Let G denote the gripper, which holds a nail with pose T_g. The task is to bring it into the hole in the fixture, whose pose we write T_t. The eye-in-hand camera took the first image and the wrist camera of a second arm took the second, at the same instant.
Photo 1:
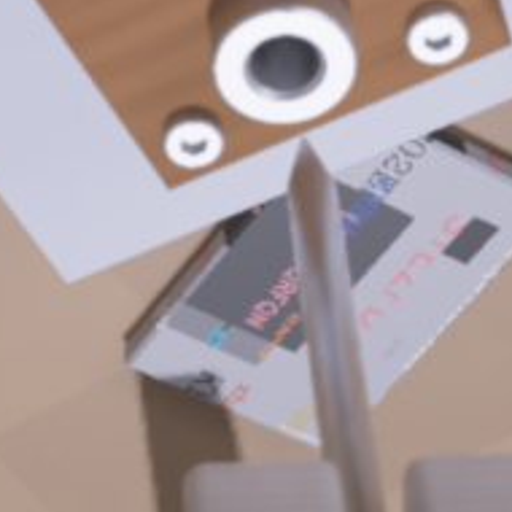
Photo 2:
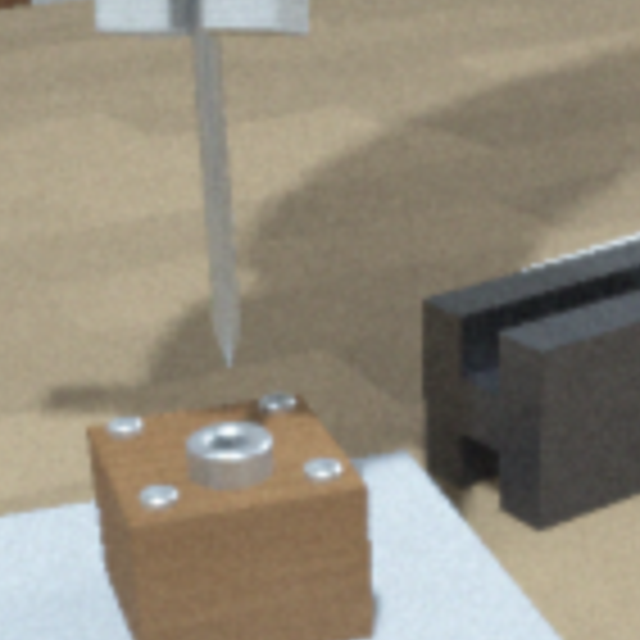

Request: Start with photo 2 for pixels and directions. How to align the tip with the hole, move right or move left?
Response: left

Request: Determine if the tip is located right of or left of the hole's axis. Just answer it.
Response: right

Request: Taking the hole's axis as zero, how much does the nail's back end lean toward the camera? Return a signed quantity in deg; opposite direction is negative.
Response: 0

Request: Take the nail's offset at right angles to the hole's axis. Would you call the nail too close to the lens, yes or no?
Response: No

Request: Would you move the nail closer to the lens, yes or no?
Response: Yes

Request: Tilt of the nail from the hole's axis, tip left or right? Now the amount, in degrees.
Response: 0 deg
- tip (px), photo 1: (304, 139)
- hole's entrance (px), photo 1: (285, 68)
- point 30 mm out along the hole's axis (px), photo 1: (314, 306)
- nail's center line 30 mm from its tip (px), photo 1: (342, 405)
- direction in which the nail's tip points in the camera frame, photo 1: [-0.02, -0.52, 0.85]
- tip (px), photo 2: (229, 367)
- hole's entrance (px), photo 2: (228, 438)
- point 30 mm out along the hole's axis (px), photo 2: (212, 243)
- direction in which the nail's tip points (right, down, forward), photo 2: [0.03, 0.86, 0.51]
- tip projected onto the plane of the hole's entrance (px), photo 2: (235, 436)
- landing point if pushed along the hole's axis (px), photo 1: (293, 60)

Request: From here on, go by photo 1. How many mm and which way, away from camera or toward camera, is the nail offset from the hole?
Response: 0.8 mm toward the camera.
